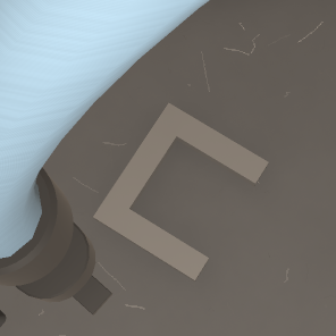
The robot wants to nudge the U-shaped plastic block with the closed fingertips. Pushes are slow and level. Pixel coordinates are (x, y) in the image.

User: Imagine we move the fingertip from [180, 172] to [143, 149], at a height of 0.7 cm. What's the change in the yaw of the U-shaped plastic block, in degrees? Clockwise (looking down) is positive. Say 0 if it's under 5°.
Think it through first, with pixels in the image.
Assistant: In the image, it goes mostly left.
The center of mass is at [171, 184].
The push's line passes above the center of mass.
Pushing left, above the center of mass, turns it counterclockwise.
Answer: -8
